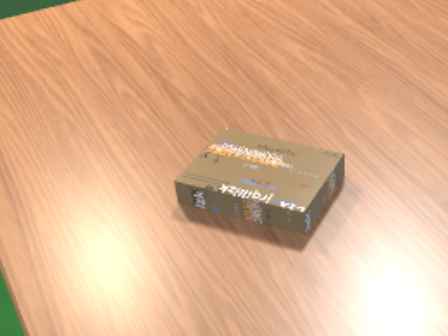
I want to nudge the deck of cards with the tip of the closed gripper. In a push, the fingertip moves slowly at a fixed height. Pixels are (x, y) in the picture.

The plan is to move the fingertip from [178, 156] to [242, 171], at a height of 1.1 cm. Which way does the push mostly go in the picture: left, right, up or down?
right

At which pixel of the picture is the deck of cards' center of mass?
[261, 177]

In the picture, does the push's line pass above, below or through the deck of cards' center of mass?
Through it

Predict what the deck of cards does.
It slides along with almost no turn.
